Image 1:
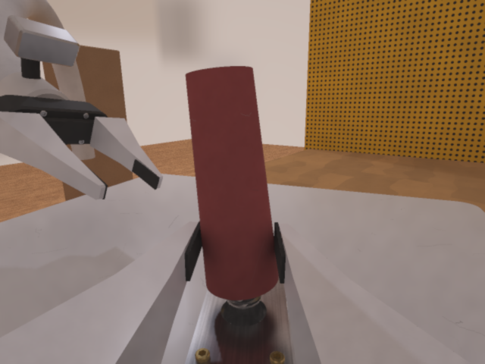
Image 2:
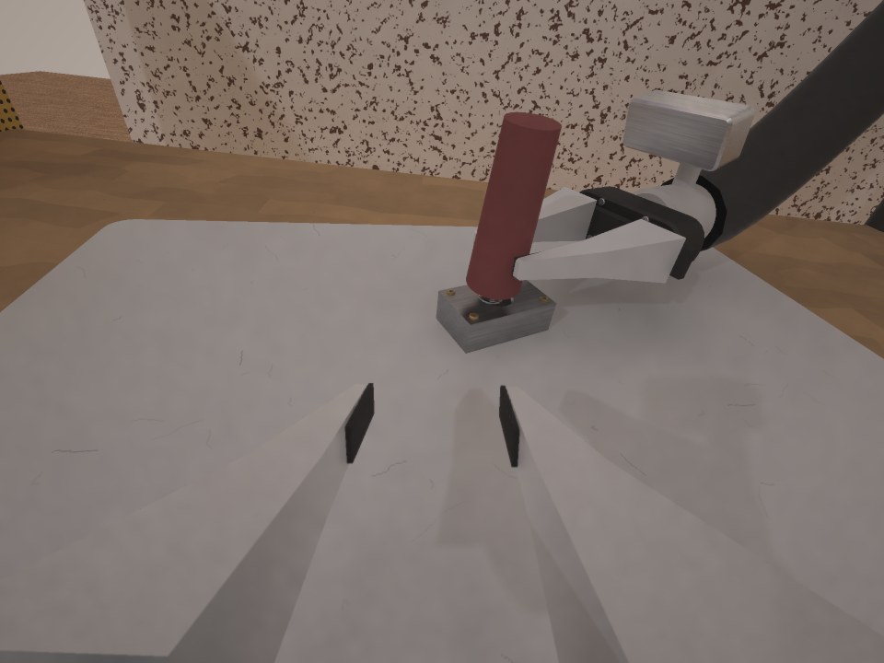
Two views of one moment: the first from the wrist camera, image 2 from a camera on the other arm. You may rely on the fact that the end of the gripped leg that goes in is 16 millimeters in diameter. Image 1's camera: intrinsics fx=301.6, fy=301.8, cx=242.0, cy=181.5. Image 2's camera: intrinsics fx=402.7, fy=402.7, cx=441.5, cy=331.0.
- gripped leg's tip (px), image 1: (244, 298)
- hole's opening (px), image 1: (243, 309)
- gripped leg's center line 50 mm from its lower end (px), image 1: (232, 191)
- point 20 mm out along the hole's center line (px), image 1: (243, 268)
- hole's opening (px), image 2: (497, 297)
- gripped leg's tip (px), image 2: (489, 296)
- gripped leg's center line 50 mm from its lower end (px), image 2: (508, 219)
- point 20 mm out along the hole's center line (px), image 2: (503, 267)
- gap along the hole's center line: 1.5 mm
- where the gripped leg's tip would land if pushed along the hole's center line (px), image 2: (489, 298)
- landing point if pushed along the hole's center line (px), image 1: (244, 301)
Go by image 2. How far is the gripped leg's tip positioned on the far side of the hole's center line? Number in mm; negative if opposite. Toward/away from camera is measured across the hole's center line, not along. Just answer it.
-3.6
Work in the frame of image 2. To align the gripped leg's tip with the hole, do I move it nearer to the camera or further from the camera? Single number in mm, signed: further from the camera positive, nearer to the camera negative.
3.6
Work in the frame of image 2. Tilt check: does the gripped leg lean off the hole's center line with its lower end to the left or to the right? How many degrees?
left, 2°
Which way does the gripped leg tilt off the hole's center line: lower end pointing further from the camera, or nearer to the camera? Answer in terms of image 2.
further
